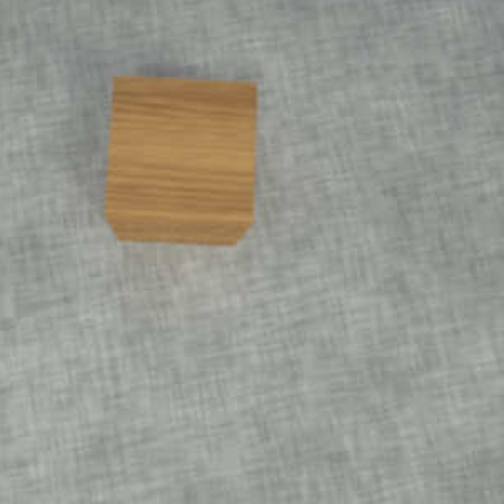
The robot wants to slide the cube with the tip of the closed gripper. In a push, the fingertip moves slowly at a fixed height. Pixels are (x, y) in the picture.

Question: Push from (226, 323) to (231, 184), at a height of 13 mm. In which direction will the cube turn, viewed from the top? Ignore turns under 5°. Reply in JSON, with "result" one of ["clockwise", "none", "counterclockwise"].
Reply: {"result": "counterclockwise"}
